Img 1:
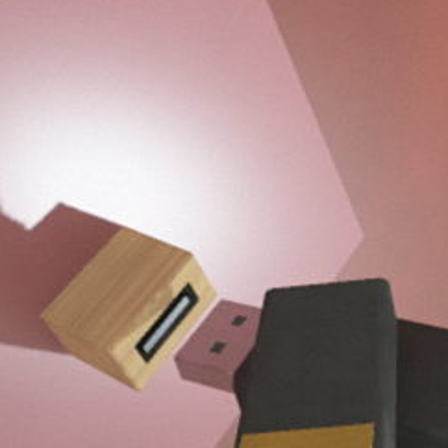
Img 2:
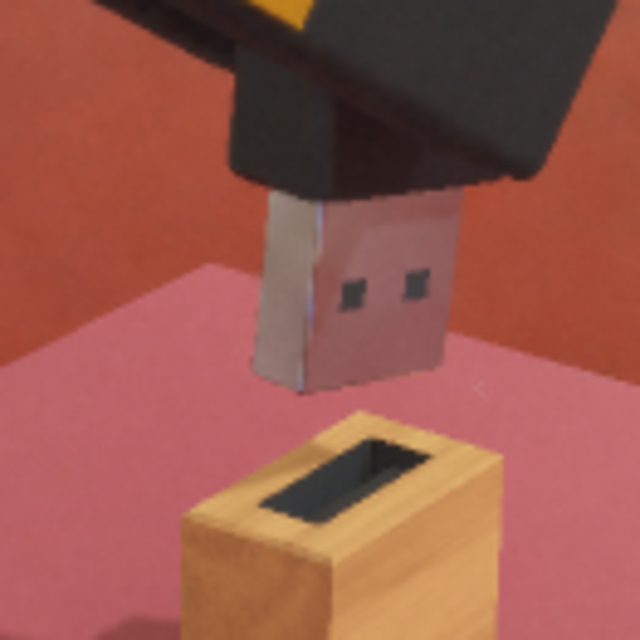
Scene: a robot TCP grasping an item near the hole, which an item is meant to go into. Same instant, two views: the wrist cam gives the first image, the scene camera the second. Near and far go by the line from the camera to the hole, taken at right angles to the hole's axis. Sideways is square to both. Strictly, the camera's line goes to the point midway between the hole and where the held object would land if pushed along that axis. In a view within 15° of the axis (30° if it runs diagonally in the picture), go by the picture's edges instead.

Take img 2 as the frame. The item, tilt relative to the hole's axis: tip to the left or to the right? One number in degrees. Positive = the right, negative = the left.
-5
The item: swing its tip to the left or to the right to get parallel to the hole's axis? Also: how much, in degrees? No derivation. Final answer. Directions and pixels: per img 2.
5° right
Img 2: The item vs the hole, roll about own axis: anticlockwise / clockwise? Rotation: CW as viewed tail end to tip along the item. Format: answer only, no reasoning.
Clockwise
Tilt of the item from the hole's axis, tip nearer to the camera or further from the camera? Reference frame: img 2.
Nearer
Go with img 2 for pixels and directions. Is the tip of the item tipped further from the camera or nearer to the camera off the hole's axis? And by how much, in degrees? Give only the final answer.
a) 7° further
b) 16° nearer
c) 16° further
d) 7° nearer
d
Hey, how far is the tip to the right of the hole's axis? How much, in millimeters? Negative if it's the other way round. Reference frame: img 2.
0.0
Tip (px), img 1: [200, 337]
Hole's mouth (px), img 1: [168, 322]
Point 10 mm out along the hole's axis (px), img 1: [215, 344]
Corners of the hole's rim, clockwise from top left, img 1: [188, 280], [200, 299], [146, 365], [133, 346]
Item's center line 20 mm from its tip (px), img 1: [316, 366]
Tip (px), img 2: [347, 372]
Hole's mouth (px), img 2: [345, 480]
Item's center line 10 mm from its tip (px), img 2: [366, 209]
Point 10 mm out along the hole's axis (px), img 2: [349, 327]
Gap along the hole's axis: 7.1 mm
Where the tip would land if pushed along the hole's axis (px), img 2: [345, 480]
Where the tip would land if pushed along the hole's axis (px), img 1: [168, 321]
